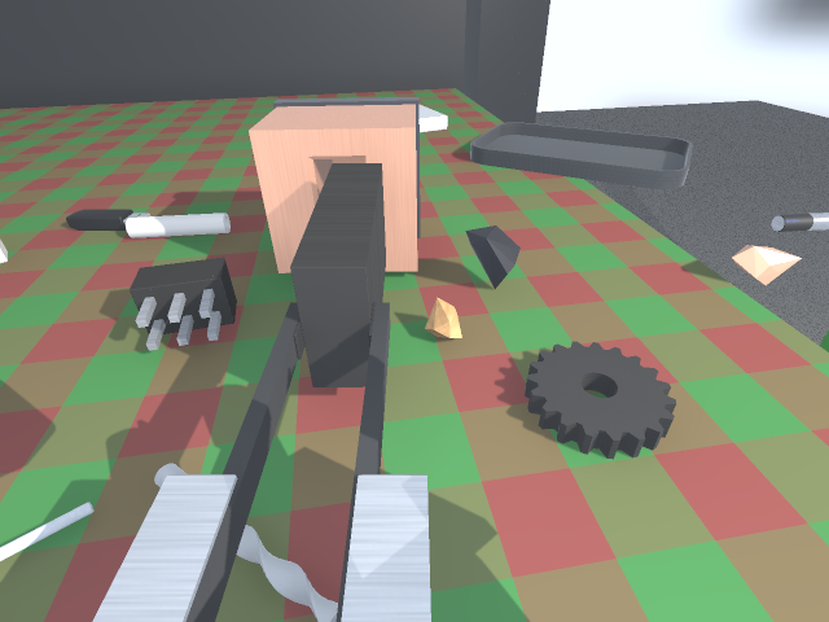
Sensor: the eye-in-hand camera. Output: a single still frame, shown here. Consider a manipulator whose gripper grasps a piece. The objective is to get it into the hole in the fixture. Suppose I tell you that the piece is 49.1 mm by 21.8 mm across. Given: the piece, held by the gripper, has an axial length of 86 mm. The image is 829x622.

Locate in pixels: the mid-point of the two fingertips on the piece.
(341, 313)
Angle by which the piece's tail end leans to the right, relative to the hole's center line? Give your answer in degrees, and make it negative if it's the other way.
1
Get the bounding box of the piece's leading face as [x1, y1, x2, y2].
[332, 163, 386, 260]
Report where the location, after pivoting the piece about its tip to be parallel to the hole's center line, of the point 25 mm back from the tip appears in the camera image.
(355, 238)
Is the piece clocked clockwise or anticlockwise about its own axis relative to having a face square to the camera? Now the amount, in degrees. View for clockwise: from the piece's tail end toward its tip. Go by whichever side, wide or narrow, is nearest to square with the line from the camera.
15 degrees anticlockwise
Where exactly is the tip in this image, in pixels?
(361, 215)
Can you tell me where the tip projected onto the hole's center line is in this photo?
(340, 219)
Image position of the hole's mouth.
(342, 212)
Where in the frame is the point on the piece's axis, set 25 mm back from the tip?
(355, 240)
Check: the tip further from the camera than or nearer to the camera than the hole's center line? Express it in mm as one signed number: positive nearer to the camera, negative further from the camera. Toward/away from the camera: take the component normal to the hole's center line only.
5.2
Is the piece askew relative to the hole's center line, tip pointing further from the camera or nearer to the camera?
Nearer
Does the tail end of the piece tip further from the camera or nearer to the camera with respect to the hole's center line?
Further
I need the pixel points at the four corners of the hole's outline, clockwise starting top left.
(312, 160), (361, 160), (369, 257), (326, 257)
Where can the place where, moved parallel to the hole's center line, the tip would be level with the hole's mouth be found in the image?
(362, 208)
